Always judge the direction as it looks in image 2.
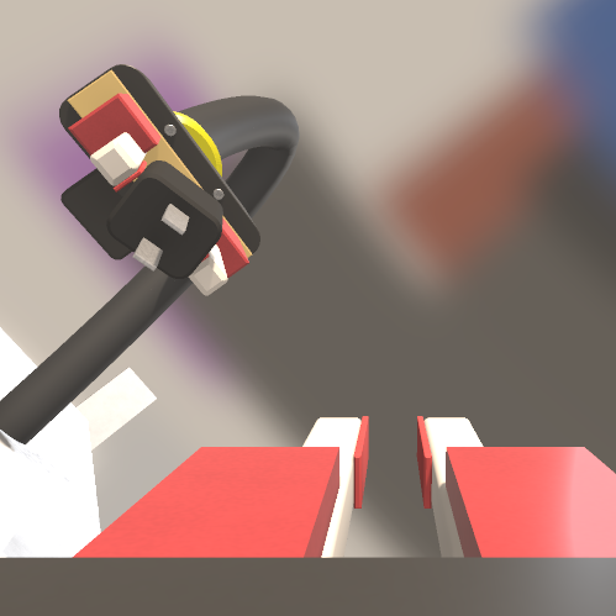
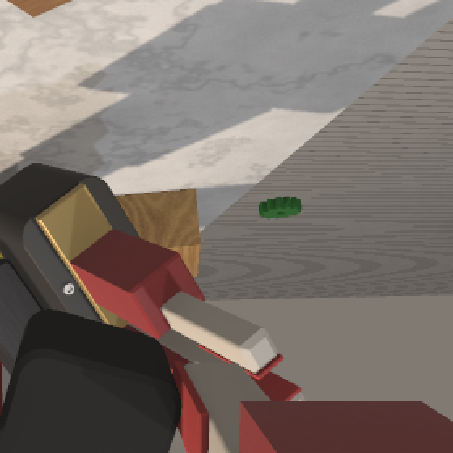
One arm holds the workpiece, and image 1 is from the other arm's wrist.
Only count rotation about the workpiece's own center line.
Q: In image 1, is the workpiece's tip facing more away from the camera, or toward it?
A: Toward

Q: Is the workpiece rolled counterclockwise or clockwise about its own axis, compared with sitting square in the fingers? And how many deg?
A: Clockwise, 16.1 degrees
